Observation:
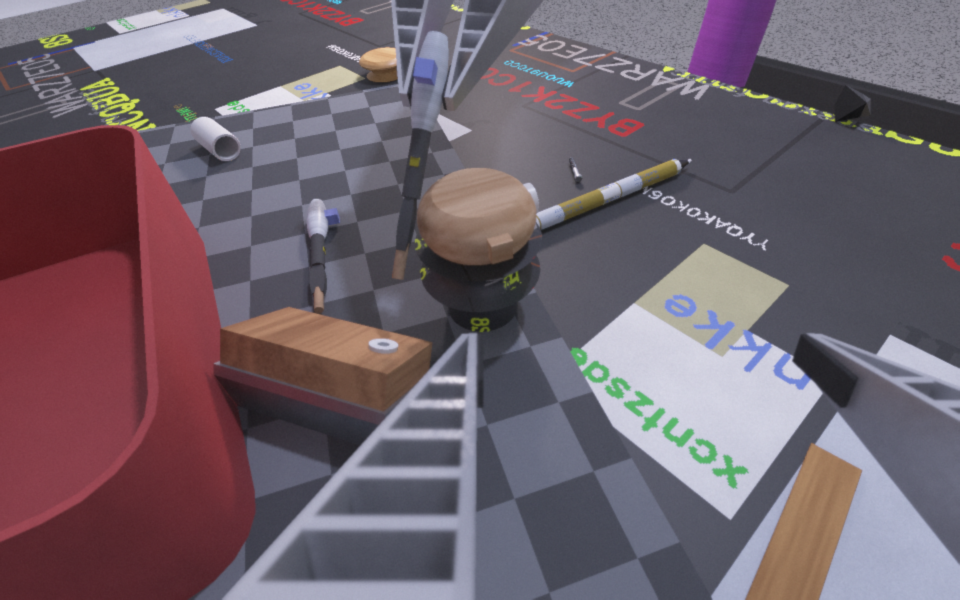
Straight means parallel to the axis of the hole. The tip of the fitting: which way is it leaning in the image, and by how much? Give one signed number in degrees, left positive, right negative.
4°

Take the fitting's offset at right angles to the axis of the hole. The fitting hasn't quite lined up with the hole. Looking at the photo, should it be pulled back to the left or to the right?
It should be pulled back to the left.

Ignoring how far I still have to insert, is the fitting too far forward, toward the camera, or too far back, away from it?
It's too far back.

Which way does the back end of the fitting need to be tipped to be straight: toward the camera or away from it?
The back end needs to be tipped toward the camera.

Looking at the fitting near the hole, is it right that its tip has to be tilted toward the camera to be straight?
No

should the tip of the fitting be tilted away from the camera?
yes
